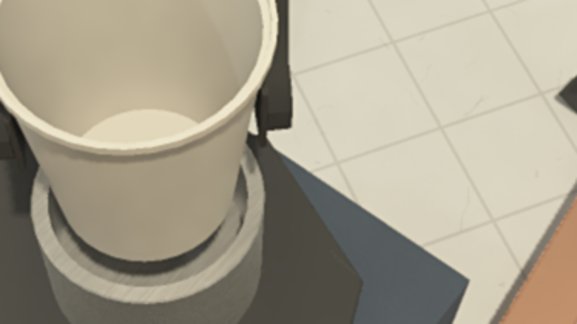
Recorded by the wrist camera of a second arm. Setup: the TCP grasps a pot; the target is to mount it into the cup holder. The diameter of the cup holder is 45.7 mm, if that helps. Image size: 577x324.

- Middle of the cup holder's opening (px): [147, 196]
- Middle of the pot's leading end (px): [146, 181]
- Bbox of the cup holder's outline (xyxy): [48, 112, 248, 287]
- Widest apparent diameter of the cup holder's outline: 200 px
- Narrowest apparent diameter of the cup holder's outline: 173 px
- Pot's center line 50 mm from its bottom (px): [131, 52]
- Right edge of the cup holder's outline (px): [247, 184]
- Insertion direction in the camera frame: [0.01, 0.49, 0.87]
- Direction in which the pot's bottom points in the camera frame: [0.00, 0.49, 0.87]
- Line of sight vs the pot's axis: 30°
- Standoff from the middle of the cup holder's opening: 1.9 mm
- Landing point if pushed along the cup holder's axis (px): [146, 186]
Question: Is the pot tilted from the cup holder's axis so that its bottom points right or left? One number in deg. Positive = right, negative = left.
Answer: 0
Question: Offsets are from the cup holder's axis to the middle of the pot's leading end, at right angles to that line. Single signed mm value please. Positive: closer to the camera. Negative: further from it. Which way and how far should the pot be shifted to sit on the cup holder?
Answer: 2.6
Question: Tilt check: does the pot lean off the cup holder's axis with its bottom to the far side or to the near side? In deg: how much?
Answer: 0°
